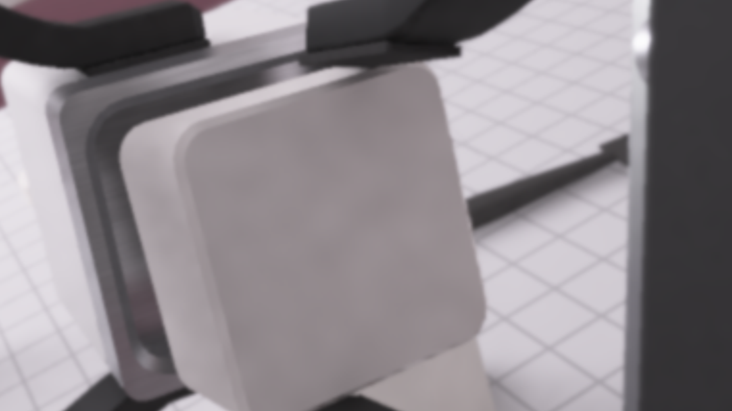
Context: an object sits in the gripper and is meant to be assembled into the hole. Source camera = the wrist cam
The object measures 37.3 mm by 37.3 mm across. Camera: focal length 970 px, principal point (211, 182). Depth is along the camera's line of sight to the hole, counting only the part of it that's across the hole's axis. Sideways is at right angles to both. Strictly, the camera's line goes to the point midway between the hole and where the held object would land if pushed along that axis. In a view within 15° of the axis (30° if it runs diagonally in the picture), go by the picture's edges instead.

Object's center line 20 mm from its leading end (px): (345, 239)
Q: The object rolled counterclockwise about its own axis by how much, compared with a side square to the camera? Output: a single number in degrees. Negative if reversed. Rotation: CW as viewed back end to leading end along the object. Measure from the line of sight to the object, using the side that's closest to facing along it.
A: +26.8
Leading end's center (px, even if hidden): (268, 226)
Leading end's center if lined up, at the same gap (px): (272, 229)
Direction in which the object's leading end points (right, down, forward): [-0.41, -0.04, 0.91]
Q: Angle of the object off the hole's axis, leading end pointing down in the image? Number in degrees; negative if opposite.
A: +9.5
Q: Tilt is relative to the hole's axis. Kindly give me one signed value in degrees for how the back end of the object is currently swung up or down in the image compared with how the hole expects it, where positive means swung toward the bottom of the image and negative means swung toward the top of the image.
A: -9.5°
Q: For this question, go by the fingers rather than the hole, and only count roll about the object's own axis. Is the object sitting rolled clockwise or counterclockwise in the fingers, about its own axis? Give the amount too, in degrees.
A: Counterclockwise, 16.3 deg
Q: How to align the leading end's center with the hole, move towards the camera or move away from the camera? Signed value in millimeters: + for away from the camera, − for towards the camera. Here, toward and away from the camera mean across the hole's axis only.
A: +1
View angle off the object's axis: 27.9 deg
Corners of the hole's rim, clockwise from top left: (90, 120), (340, 52), (375, 290), (149, 373)
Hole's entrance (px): (244, 212)
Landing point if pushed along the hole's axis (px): (241, 209)
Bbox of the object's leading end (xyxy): [118, 70, 399, 391]
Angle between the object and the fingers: 0.0 deg
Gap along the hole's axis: 9 mm
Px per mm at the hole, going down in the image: 6.8
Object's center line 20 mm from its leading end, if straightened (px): (339, 268)
